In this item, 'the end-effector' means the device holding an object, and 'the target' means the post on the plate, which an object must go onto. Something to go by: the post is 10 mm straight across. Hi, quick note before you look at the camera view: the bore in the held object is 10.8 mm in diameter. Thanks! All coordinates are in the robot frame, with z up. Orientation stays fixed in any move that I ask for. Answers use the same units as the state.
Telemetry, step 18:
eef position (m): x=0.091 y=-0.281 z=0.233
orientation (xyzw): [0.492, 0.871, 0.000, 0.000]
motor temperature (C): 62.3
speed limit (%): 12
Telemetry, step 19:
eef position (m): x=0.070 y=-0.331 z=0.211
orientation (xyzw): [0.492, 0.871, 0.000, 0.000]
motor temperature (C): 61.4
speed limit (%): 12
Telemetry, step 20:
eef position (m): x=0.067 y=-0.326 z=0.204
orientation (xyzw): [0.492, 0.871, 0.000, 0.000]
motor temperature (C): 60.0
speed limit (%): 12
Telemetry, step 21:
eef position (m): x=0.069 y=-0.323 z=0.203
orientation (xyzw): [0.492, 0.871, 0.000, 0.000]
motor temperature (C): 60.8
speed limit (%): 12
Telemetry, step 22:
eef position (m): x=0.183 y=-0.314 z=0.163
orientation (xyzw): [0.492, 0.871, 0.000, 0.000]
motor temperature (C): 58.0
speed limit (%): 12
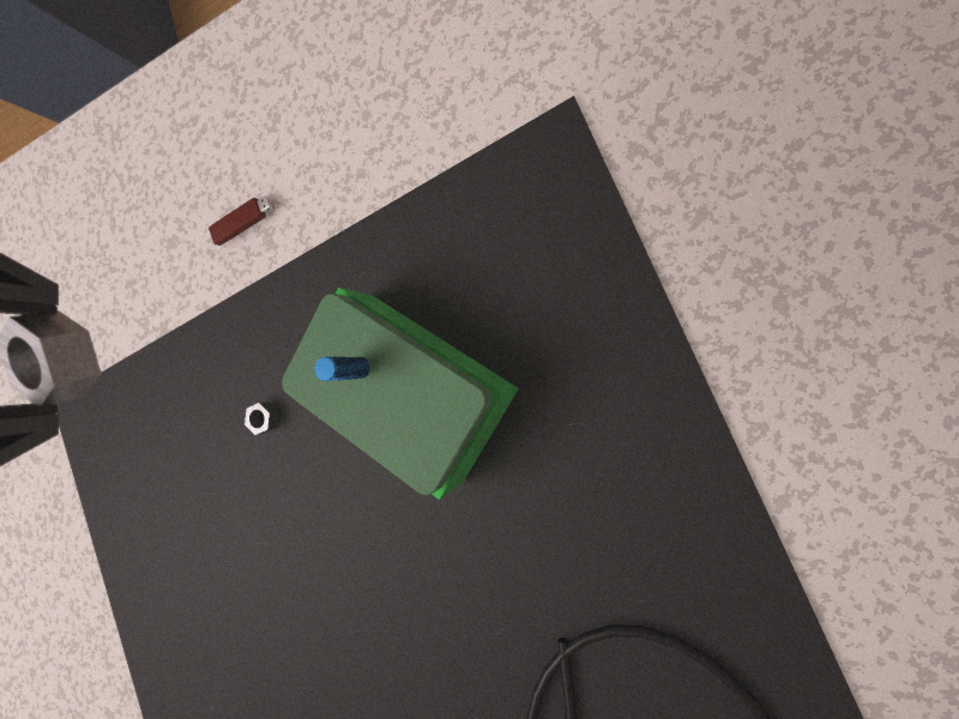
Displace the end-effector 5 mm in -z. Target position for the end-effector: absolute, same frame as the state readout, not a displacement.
x=0.183 y=-0.314 z=0.158
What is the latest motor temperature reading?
58.0 C
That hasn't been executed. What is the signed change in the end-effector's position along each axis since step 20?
x=0.116 y=0.012 z=-0.041
